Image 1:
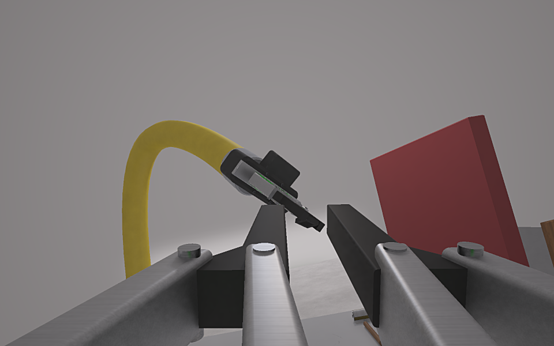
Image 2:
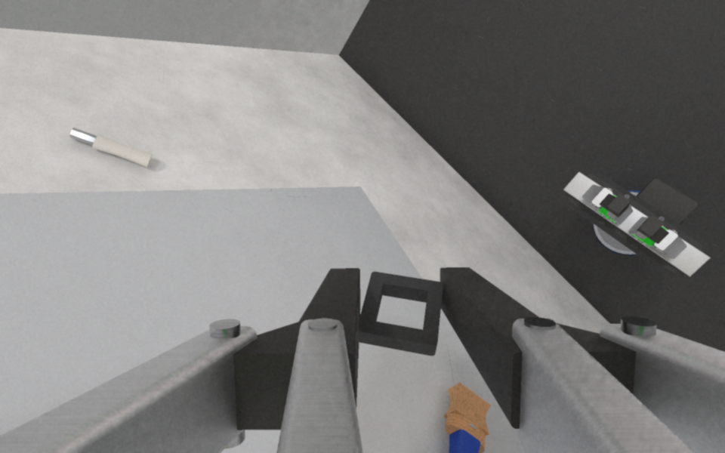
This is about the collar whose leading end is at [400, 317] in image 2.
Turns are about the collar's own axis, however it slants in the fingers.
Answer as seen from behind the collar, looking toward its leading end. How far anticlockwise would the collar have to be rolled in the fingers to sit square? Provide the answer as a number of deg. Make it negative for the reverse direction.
12.4

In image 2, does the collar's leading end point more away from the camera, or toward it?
away

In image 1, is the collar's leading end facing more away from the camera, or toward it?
toward
